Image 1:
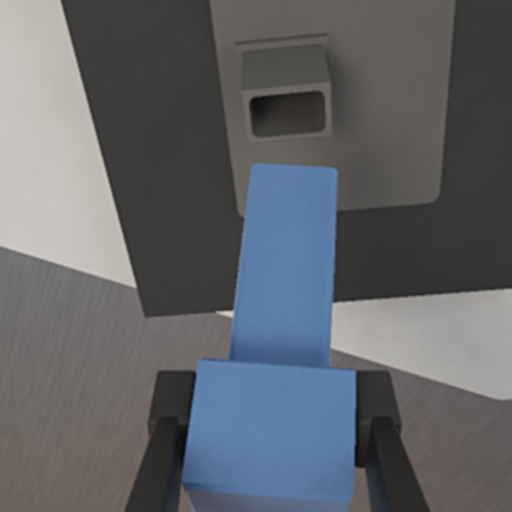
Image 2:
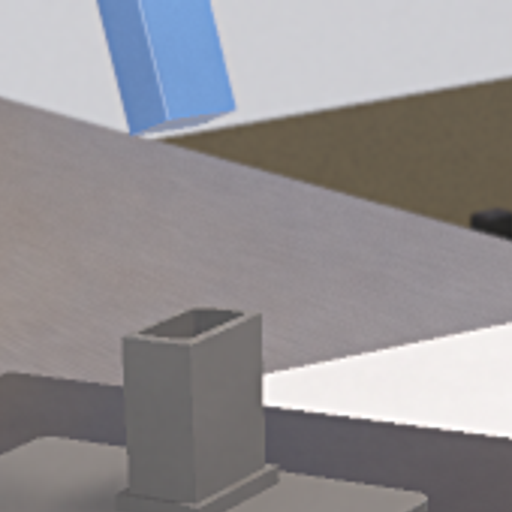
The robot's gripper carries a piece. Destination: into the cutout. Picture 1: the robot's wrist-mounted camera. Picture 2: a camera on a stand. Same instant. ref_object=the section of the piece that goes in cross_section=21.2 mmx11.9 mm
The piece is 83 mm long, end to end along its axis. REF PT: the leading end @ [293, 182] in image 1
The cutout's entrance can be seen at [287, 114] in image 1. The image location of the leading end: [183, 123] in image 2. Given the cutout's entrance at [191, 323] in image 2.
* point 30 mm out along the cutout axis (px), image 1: [292, 162]
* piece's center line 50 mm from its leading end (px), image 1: [279, 360]
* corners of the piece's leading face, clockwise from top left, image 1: [250, 163], [338, 167], [334, 200], [251, 195]
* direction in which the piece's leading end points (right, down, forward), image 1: [0.08, -0.87, 0.49]
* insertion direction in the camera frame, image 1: [-0.01, -0.65, 0.76]
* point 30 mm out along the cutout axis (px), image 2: [186, 175]
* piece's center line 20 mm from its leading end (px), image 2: [159, 23]
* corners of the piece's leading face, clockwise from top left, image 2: [126, 137], [170, 119], [241, 109], [196, 126]
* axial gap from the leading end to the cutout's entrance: 40.4 mm
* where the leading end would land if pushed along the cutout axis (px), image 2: [191, 323]
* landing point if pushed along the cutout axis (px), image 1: [287, 114]
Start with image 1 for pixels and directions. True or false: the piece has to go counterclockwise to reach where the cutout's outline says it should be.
True.
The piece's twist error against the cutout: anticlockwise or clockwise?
The twist error is clockwise.
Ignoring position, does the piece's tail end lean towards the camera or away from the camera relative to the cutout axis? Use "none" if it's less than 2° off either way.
away
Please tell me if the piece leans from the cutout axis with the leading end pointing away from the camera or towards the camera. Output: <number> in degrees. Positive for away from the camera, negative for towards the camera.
-19
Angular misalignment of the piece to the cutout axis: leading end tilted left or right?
right
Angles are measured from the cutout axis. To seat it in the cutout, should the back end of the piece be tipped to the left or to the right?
right
